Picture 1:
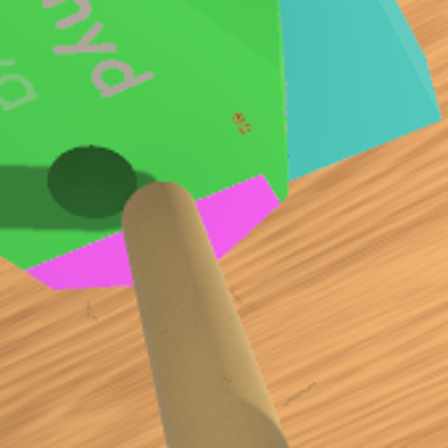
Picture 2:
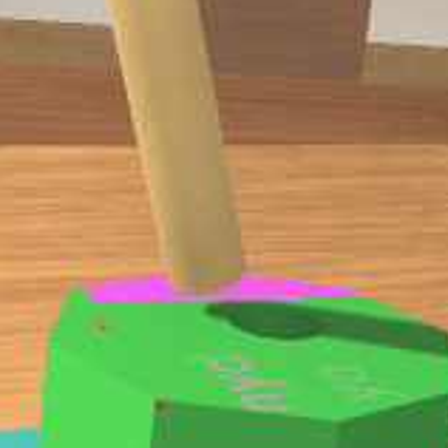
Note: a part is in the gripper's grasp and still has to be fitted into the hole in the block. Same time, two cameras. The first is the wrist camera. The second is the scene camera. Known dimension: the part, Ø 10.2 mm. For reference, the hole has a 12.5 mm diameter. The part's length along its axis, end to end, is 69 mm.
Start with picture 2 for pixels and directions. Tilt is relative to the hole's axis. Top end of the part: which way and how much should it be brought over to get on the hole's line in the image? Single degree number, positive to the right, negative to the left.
14.4°
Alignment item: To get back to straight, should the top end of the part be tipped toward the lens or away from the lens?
The top end should be tipped 16.8° away from the lens.
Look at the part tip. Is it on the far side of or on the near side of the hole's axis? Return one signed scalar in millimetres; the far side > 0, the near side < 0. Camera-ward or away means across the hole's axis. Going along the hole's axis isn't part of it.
+2.6
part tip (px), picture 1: (159, 218)
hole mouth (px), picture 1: (92, 182)
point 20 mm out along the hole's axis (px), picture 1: (66, 296)
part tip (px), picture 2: (207, 271)
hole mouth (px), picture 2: (276, 322)
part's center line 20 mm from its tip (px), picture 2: (179, 136)
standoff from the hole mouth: 5.0 mm
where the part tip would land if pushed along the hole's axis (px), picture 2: (203, 307)
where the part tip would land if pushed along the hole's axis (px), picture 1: (163, 193)
